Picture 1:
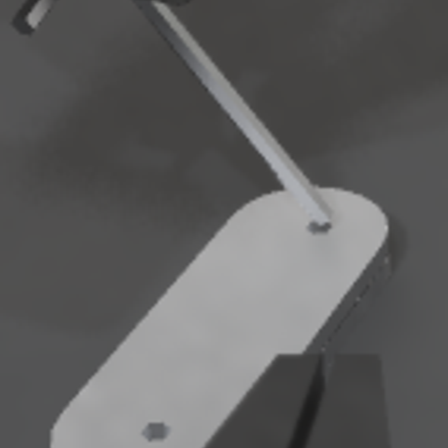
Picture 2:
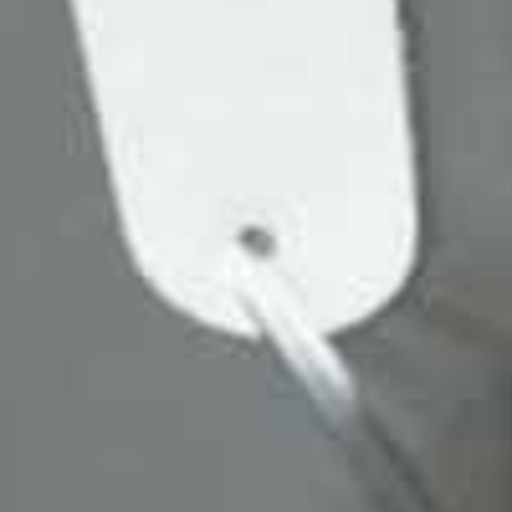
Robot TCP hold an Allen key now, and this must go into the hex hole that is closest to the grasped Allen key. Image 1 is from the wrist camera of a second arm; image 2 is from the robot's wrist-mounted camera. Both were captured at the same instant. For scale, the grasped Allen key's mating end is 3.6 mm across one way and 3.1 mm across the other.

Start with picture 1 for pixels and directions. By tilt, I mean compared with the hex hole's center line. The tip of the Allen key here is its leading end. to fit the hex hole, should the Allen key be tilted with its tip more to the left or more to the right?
left

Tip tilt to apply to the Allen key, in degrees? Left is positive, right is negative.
+30°

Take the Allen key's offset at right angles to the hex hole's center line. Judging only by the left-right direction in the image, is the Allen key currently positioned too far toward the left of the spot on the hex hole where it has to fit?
No

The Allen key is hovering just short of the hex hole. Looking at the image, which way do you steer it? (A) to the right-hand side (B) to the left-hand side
B
